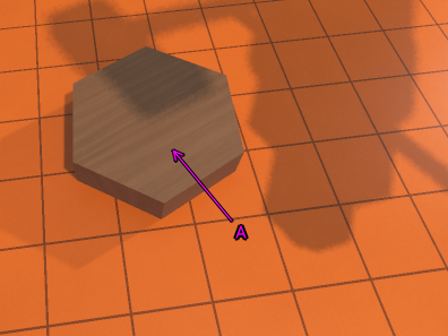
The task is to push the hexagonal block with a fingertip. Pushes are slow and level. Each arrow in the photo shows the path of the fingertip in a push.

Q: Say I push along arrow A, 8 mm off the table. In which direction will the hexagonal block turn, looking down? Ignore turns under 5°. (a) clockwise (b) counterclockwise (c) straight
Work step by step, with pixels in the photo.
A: The push goes from (231, 220) to (173, 150).
In the photo, it goes mostly up.
The center of mass is at (153, 126).
The push's line passes through the center of mass.
Pushing up, through the center of mass, slides it with almost no turn.
Answer: c
